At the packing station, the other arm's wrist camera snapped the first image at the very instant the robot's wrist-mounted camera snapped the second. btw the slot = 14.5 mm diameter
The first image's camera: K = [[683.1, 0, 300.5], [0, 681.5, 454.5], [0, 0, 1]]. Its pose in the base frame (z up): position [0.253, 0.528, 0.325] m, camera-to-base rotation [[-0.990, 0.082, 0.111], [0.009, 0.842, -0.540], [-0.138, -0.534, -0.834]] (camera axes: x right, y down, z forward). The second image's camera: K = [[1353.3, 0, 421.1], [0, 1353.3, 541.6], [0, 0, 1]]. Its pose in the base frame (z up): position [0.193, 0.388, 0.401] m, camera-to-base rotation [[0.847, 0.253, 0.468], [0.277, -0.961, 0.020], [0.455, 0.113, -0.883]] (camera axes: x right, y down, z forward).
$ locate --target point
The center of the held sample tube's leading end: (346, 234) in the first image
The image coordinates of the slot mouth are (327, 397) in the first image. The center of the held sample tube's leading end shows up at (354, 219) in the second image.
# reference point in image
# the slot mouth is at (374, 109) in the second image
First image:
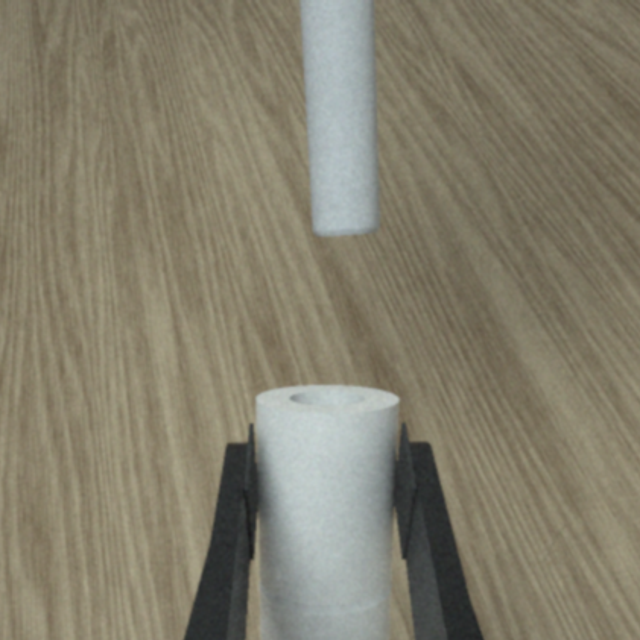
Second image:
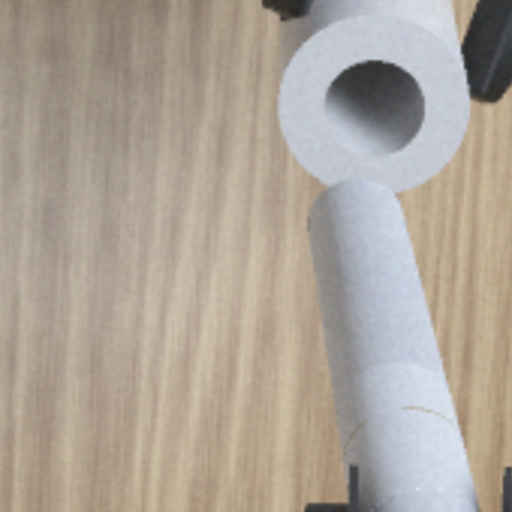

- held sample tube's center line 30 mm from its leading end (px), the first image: (338, 46)
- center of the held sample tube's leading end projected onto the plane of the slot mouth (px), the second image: (348, 110)
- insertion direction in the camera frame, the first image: [0.00, 0.96, 0.28]
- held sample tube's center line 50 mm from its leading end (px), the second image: (407, 473)

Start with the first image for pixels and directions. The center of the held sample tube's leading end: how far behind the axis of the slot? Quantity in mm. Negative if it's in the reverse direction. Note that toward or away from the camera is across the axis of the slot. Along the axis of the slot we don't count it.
1.8

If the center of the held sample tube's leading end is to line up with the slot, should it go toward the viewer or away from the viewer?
toward

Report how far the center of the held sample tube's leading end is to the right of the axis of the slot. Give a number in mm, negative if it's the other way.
3.2

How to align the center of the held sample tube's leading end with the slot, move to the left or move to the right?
left

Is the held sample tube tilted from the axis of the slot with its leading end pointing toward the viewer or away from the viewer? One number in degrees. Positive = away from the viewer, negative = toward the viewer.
3

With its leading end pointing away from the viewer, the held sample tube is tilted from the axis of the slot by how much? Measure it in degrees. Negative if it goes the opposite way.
3
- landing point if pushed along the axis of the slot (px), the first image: (343, 396)
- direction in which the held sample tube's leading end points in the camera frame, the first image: [0.06, 0.95, 0.32]
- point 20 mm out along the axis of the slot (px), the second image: (380, 179)
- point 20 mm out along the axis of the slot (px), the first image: (328, 290)

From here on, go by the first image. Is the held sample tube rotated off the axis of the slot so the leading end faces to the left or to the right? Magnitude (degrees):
right, 4°
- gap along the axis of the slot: 29.7 mm
